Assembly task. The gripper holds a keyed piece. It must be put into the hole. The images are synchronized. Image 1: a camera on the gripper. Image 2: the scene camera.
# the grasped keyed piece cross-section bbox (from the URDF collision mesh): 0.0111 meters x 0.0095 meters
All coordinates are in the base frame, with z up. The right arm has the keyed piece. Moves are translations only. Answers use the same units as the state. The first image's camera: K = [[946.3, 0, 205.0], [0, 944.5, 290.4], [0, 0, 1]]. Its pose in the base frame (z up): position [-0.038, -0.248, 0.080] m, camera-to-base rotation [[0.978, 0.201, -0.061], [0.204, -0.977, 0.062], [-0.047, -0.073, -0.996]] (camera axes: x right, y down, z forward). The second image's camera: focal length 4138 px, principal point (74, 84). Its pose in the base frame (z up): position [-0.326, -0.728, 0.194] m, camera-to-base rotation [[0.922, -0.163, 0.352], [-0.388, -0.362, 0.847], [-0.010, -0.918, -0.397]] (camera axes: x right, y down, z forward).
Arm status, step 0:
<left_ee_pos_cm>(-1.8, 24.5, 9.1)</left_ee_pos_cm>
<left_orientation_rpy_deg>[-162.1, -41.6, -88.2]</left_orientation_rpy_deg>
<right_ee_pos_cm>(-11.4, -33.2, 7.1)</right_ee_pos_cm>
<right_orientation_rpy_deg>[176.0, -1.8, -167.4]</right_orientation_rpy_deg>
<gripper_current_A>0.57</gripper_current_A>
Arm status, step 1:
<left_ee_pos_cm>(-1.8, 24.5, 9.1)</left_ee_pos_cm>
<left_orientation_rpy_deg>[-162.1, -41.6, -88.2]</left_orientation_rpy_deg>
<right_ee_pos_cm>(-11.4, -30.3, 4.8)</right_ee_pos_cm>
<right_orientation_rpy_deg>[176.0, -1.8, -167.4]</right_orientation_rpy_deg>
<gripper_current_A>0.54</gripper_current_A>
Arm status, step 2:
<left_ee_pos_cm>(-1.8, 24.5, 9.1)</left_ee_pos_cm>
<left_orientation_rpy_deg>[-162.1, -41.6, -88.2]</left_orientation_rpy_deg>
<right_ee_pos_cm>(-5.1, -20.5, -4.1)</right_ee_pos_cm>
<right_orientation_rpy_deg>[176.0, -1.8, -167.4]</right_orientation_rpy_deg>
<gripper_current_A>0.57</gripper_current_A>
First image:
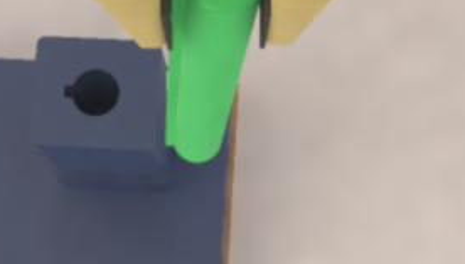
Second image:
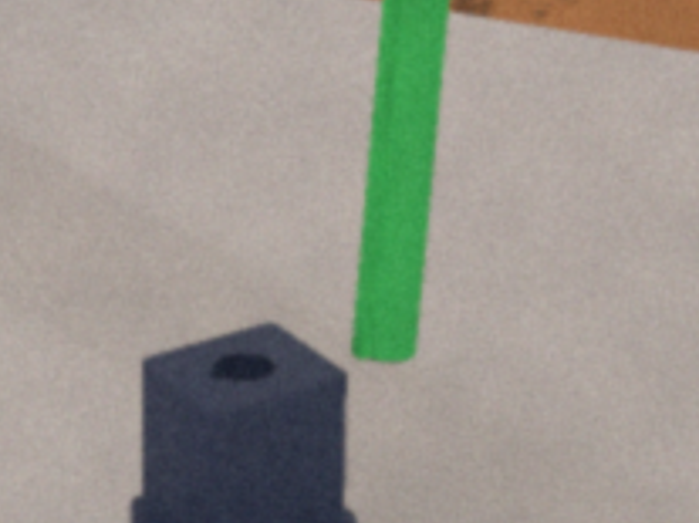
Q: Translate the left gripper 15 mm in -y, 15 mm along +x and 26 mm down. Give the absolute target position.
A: (-0.3, 23.0, 6.5)
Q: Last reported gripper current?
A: 0.57 A
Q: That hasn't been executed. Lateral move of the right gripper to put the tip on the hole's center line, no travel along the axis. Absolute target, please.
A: (-7.3, -19.9, -4.1)
